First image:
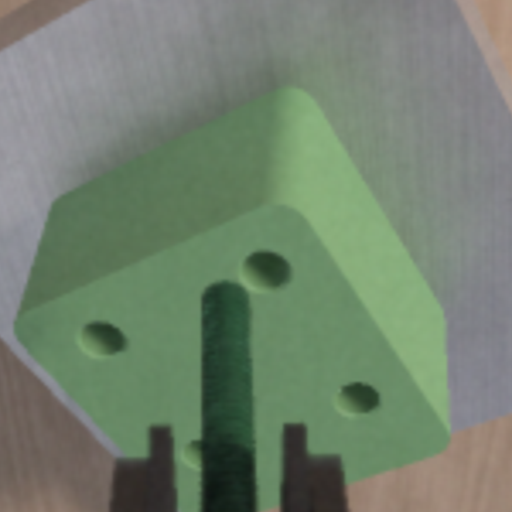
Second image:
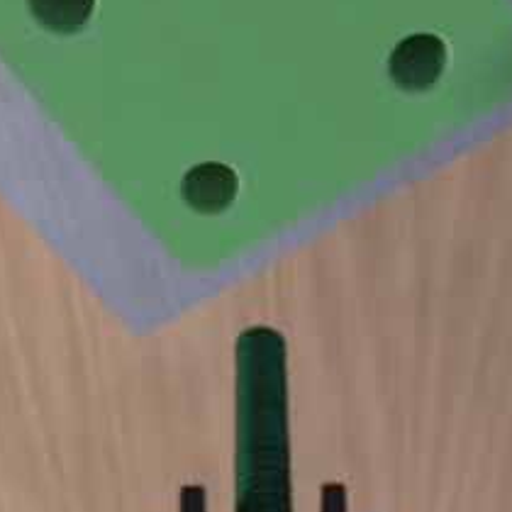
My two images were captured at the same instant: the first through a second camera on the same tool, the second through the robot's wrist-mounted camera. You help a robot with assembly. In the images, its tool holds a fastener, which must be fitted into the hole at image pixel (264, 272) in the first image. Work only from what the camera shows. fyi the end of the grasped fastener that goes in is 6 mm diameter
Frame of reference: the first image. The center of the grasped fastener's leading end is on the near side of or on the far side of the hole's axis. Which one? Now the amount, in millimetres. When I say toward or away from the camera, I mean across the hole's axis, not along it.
9.2 mm to the near side

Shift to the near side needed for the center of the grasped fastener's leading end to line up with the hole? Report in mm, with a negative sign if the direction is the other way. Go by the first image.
-9.2

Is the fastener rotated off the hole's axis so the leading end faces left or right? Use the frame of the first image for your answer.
left

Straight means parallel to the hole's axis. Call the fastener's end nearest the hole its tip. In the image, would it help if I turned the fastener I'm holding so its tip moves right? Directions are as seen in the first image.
Yes
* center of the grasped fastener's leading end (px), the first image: [225, 297]
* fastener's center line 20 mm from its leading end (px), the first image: [227, 418]
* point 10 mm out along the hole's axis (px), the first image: [259, 321]
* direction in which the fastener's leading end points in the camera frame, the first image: [-0.03, -0.75, 0.66]
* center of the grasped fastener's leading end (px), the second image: [260, 344]
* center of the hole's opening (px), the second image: [211, 188]
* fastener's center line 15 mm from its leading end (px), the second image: [262, 437]
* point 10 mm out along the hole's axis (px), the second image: [219, 240]
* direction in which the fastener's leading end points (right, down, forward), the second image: [-0.03, -0.75, 0.66]
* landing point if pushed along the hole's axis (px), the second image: [245, 253]
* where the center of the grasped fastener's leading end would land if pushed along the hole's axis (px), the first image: [237, 213]

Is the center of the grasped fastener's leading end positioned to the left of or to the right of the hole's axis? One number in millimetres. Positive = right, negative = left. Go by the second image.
+2.7

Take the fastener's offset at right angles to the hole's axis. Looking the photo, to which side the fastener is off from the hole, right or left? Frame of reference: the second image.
Right

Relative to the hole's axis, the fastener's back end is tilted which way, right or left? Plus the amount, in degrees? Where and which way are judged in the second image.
6° left

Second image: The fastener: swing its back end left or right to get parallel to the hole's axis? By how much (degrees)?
6° right
